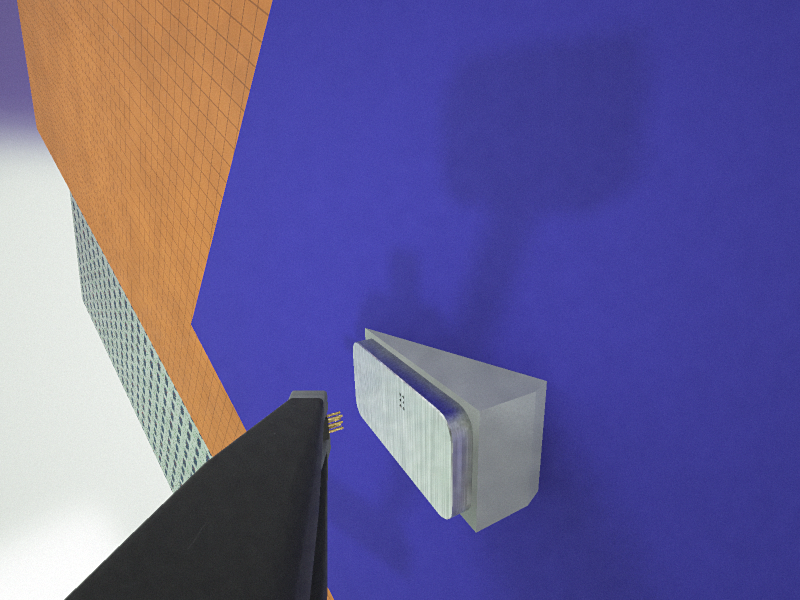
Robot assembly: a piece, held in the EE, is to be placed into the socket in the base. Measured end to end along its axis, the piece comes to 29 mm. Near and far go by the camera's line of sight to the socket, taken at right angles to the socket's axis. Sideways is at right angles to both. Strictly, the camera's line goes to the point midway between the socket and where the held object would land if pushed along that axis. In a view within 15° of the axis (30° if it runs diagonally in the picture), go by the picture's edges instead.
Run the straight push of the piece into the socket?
Yes. It's lined up and straight, so guide it straight in.
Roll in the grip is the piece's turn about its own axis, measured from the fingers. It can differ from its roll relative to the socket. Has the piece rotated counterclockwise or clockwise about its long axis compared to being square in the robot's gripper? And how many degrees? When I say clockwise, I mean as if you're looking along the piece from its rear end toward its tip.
Hard to tell from this view: somewhere between 9 degrees clockwise and 19 degrees counterclockwise. I'd look again from closer, or from another side.
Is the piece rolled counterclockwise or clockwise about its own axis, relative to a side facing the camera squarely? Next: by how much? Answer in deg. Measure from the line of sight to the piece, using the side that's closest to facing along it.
Unclear from this view: somewhere between 52 degrees clockwise and 24 degrees clockwise. A closer look or another angle would help.
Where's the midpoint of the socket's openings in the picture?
(401, 401)
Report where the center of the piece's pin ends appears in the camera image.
(341, 419)
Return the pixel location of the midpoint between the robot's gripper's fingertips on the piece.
(311, 420)
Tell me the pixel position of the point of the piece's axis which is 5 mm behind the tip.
(328, 423)
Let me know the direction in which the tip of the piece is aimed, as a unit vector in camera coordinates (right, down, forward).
[0.88, -0.14, 0.45]
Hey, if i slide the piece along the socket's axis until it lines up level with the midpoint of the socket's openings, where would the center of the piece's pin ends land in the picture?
(401, 401)
